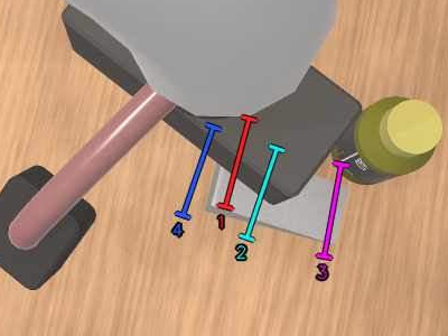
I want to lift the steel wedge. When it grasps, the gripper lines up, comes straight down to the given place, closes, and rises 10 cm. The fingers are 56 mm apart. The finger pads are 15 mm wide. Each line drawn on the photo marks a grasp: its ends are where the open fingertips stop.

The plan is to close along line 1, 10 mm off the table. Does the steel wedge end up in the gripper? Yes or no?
No
